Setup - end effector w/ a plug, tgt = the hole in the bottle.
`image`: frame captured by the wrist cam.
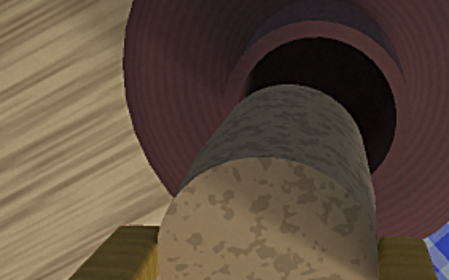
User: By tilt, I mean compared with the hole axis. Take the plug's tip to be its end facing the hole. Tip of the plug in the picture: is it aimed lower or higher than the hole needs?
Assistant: higher
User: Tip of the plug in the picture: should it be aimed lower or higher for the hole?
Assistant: lower
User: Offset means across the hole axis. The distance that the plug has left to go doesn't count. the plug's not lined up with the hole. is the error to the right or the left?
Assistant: to the left
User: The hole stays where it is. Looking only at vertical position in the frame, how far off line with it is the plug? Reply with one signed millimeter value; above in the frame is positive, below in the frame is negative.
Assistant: -2.4 mm
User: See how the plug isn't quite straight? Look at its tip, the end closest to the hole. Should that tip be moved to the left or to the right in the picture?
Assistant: Left
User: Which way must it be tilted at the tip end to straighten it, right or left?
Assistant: left
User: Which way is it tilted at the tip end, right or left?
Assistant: right
